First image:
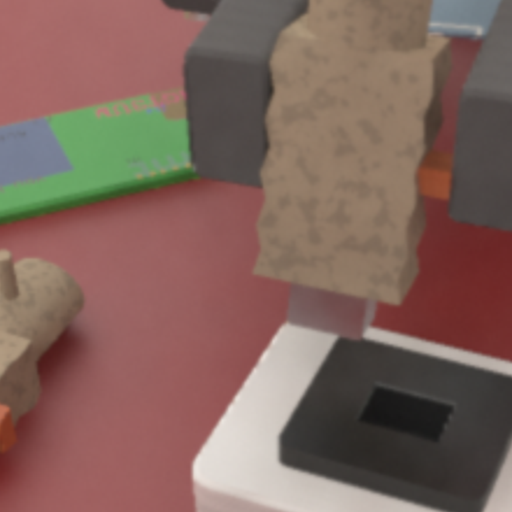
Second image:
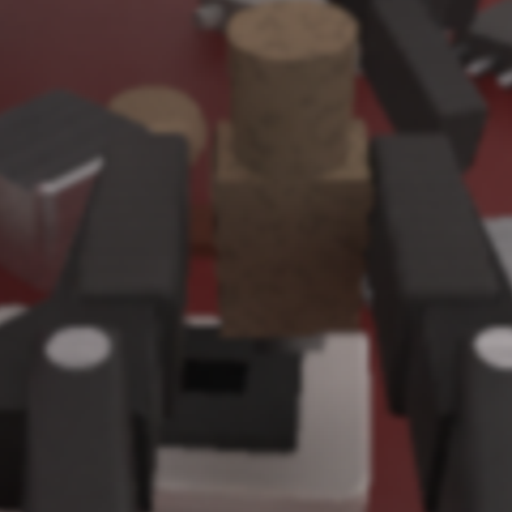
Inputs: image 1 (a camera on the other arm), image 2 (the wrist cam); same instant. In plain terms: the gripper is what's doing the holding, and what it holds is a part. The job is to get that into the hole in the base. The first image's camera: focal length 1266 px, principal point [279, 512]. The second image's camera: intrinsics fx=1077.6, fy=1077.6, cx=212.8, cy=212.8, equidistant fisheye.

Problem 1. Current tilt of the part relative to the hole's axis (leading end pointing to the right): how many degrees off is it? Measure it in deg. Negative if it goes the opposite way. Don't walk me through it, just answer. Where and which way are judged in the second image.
1

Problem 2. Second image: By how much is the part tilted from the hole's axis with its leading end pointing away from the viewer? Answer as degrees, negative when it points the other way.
14

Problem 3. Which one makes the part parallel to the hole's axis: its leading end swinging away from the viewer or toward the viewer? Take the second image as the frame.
toward

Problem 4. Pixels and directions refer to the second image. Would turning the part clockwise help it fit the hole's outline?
Yes.

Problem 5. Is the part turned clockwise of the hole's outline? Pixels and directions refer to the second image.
No.

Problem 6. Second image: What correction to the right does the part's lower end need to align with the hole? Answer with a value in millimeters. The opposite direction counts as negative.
-9

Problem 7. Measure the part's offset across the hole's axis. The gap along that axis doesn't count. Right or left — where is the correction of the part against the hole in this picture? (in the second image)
Left

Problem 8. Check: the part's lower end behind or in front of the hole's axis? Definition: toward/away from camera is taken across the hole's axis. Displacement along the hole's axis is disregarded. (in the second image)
in front

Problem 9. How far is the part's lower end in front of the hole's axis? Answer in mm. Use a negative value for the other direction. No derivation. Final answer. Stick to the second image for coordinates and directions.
2
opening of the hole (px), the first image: [406, 411]
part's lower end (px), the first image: [330, 322]
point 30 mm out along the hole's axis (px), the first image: [427, 171]
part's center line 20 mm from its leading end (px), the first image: [353, 138]
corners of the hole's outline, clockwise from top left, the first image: [376, 383], [455, 404], [437, 441], [357, 419]
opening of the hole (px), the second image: [209, 375]
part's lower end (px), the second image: [288, 335]
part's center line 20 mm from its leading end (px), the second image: [290, 218]
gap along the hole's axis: 8 mm
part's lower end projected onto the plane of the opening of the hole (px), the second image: [286, 387]
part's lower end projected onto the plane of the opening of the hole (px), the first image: [329, 381]
